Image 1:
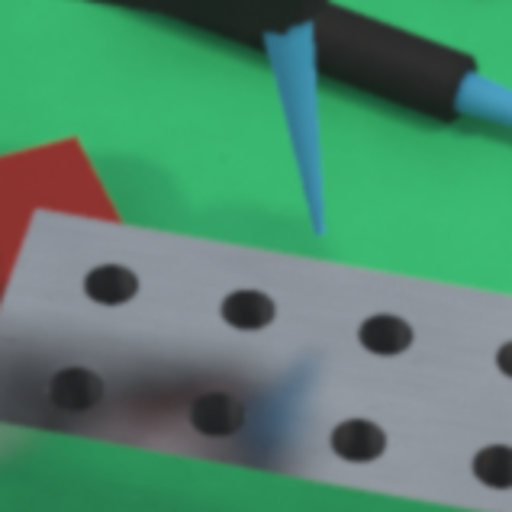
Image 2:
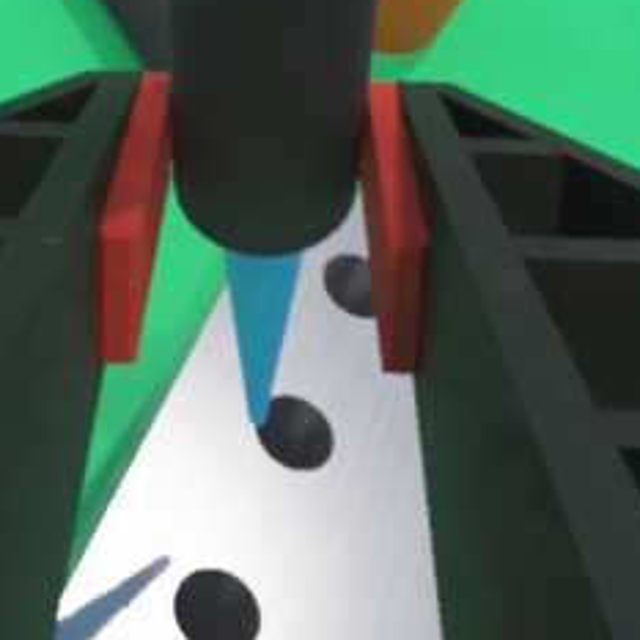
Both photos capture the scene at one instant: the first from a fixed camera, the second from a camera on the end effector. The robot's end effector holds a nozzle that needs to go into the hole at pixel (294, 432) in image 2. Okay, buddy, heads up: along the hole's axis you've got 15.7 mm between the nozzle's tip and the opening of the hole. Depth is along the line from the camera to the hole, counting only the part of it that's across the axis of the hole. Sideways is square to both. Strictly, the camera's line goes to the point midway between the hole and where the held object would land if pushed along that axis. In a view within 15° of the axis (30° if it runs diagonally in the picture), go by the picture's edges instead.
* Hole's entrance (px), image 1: (385, 334)
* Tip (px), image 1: (319, 232)
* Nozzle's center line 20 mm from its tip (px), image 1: (303, 126)
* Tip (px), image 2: (257, 417)
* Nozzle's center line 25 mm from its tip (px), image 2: (261, 285)
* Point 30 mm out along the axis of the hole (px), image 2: (407, 273)
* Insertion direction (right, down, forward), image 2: [-0.36, 0.70, 0.62]
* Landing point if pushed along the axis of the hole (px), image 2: (203, 498)
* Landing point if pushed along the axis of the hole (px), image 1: (316, 295)
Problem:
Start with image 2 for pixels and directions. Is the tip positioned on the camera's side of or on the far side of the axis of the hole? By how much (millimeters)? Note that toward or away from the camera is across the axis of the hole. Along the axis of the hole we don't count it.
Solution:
14.1 mm to the camera's side
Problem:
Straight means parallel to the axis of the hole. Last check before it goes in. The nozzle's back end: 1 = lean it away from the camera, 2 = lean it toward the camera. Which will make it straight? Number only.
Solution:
1
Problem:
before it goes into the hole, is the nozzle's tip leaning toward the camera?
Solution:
no
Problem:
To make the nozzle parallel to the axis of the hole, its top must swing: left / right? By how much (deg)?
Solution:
14° right
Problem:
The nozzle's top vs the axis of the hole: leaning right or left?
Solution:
Left
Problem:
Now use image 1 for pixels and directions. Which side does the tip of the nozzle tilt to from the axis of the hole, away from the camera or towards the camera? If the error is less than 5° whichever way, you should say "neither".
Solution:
Towards
